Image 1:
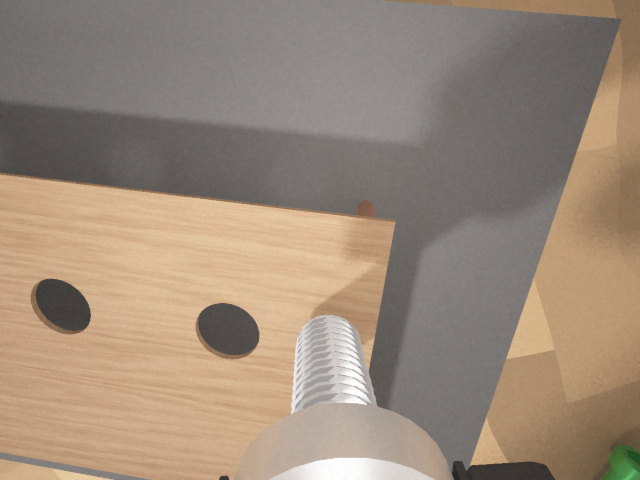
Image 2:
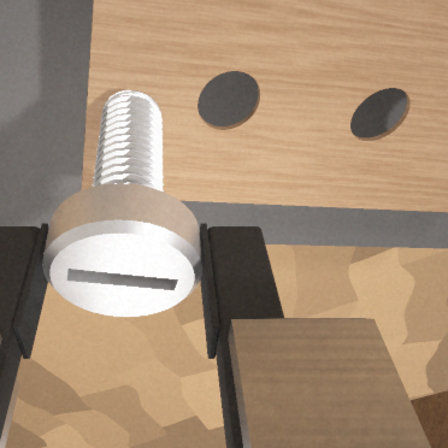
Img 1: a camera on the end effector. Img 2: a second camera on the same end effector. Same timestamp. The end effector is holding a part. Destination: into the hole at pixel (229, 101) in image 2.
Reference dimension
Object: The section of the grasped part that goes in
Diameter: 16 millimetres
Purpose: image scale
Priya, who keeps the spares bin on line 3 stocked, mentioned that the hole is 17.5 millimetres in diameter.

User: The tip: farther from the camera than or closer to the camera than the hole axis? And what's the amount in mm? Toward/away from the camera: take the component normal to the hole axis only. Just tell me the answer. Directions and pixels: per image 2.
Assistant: Closer, 9 mm

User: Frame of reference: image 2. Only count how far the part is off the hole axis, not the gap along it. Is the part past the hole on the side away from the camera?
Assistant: No

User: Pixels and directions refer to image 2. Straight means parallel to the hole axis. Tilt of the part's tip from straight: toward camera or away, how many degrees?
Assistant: Toward, 2°

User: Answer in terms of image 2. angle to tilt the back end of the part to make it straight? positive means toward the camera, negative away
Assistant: +2°

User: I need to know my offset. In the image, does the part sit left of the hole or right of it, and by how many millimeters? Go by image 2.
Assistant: Left of it, 26 mm

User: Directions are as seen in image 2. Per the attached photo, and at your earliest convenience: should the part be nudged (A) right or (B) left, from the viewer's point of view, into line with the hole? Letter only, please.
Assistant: A

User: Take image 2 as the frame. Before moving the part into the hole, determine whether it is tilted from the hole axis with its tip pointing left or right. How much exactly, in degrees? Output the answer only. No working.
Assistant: Right, 9 degrees

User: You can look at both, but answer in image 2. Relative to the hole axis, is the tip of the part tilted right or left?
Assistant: Right
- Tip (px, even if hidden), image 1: [327, 342]
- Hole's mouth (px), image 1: [227, 332]
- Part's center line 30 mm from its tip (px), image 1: [336, 432]
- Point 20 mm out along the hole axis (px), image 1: [197, 384]
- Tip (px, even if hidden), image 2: [131, 115]
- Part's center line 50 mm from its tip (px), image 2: [123, 269]
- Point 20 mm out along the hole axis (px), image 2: [248, 142]
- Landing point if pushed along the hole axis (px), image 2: [130, 107]
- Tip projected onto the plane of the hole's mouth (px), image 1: [329, 333]

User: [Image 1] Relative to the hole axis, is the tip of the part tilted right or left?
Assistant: Left

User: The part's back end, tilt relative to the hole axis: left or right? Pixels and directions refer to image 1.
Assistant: Right
